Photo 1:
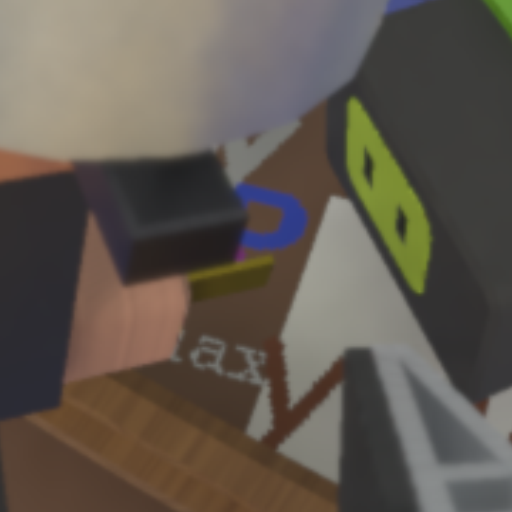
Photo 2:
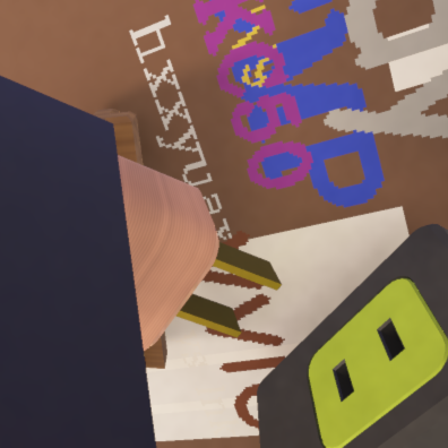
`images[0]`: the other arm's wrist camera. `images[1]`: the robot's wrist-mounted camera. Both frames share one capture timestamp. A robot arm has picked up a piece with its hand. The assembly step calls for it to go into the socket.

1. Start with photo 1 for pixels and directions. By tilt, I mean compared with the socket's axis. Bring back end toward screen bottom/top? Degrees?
Toward screen bottom, 8°
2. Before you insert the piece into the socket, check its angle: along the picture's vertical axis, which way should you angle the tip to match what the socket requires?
Up
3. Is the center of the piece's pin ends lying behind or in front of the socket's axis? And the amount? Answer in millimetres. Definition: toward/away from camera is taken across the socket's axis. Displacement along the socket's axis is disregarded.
in front, 1.3 mm
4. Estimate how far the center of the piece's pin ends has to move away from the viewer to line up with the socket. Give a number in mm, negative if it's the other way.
1.3
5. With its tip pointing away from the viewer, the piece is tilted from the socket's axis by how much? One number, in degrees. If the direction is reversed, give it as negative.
15
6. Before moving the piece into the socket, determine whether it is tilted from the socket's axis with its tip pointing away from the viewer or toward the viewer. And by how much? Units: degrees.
away, 15°
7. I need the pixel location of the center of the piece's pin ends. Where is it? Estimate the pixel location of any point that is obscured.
(254, 240)
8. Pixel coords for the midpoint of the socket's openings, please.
(384, 196)
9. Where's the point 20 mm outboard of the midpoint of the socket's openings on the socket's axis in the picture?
(274, 236)
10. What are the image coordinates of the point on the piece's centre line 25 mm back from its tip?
(108, 269)
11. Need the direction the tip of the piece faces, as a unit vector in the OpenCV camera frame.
[0.89, -0.14, 0.43]
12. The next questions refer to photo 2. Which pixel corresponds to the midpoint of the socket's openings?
(365, 359)
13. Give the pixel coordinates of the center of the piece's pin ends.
(255, 300)
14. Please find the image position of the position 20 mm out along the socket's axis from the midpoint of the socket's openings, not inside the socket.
(271, 304)
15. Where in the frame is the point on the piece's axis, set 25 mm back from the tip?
(136, 256)
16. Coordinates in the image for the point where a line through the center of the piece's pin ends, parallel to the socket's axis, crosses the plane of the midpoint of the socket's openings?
(367, 365)
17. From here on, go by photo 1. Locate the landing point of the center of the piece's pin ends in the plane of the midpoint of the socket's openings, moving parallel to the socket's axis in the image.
(385, 191)
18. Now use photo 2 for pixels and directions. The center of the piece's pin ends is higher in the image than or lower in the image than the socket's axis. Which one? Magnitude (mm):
lower, 0.8 mm
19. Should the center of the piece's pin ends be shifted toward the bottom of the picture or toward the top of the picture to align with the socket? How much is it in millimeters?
up, 0.8 mm
